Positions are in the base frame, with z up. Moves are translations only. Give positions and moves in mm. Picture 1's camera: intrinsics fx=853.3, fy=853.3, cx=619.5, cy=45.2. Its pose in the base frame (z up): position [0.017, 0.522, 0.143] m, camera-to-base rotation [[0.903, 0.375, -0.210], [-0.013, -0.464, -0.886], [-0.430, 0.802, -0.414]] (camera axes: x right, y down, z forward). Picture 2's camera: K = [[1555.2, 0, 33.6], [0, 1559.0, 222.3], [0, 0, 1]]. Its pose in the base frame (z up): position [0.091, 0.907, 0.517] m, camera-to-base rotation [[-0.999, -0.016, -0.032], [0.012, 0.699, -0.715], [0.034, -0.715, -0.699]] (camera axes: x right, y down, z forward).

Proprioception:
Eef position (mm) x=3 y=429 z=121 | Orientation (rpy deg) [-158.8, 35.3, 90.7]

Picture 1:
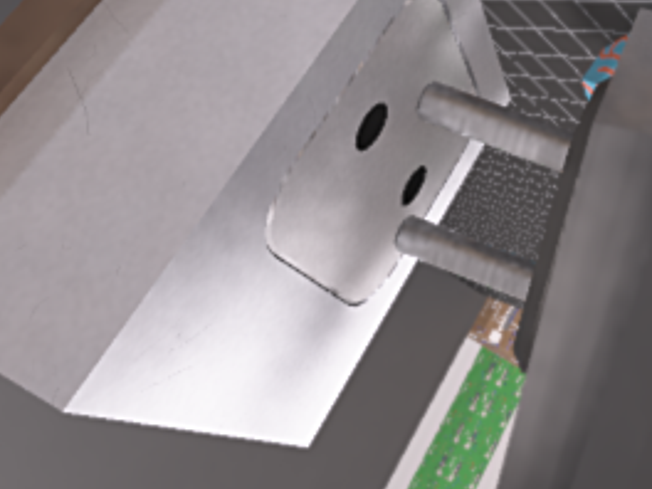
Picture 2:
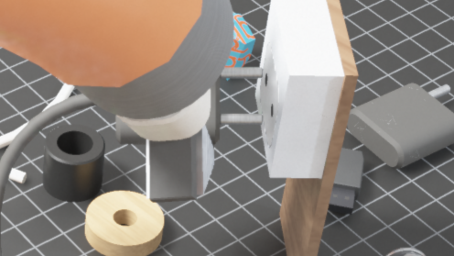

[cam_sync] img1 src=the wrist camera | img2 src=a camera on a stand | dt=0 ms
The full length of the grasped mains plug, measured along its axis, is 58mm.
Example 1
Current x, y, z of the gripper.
x=3 y=429 z=121

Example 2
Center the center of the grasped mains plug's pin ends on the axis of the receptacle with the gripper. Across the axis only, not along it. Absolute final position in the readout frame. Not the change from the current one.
x=3 y=428 z=121

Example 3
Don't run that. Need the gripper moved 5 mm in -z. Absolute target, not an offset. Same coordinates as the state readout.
x=3 y=429 z=116
